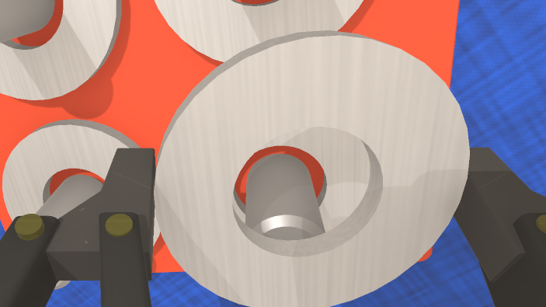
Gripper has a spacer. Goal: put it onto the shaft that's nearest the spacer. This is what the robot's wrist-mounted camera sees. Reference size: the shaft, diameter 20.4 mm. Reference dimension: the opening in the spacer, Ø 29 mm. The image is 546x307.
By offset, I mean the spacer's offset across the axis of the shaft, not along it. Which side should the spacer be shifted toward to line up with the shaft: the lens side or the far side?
the far side
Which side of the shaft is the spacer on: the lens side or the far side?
the lens side
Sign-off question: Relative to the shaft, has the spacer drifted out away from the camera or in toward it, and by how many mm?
In toward the camera, 22.3 mm
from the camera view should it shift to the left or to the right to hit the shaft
to the left
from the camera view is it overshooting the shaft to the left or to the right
to the right
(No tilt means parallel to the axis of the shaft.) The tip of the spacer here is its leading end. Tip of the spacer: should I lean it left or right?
Right.
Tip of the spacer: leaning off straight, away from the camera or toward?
Toward
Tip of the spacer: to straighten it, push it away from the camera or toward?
Away
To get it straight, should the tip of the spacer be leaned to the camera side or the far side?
Lean it 2.4° to the far side.
